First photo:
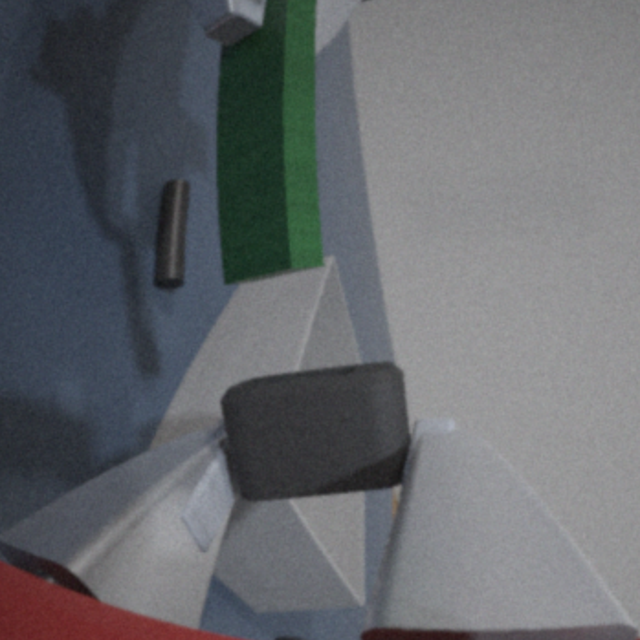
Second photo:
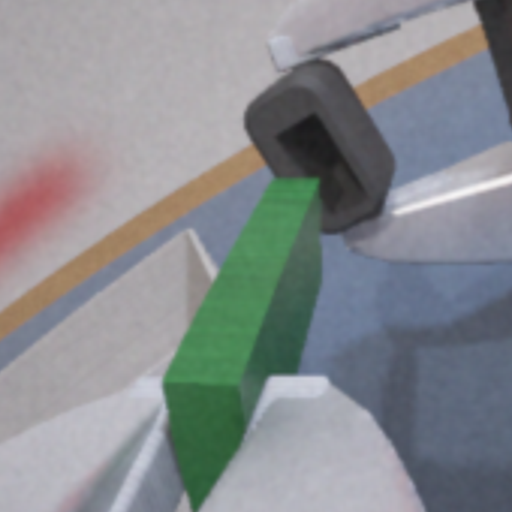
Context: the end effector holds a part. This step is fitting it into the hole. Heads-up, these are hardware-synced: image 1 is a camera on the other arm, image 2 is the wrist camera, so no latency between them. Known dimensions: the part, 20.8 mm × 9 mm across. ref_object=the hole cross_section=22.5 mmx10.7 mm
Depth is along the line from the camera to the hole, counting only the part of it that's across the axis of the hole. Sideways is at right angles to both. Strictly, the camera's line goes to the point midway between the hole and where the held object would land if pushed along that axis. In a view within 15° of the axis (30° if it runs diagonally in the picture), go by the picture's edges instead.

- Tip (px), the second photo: [297, 230]
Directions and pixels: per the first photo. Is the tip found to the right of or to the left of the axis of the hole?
Left
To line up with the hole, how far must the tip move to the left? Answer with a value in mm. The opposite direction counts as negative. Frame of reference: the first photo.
-3
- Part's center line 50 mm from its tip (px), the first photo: [265, 56]
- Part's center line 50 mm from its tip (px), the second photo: [239, 382]
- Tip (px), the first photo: [271, 275]
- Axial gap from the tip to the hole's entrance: 20 mm
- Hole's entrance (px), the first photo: [298, 376]
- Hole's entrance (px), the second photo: [322, 167]
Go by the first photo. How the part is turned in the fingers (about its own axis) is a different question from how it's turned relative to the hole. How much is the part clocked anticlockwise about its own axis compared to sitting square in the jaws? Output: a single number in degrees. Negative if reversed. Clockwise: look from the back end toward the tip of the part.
-5
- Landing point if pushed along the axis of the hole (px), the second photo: [318, 193]
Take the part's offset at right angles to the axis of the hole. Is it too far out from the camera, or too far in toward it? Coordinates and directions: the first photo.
Too far out from the camera, 5 mm.
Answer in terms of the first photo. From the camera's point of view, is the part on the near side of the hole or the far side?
The far side.
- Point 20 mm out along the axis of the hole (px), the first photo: [287, 272]
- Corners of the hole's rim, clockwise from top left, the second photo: [273, 136], [315, 111], [371, 199], [329, 221]
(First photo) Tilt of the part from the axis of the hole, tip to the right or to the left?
Right
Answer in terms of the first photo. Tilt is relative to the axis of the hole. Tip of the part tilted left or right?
Right
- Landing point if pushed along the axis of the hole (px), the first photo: [282, 375]
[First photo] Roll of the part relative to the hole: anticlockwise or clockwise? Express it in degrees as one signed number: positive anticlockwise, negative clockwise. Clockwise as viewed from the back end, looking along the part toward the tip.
-31
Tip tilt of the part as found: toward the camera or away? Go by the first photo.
As found, the tip is tilted 3° away from the camera.
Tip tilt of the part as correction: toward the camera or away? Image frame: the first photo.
As correction, the tip should be tilted 3° toward the camera.
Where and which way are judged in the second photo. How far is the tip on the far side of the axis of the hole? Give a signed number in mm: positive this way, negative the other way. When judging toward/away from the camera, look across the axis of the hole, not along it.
6
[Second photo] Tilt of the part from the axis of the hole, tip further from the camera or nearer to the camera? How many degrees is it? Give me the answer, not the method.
Further, 2 degrees
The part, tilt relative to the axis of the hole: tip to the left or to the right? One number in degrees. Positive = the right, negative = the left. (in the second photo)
-2
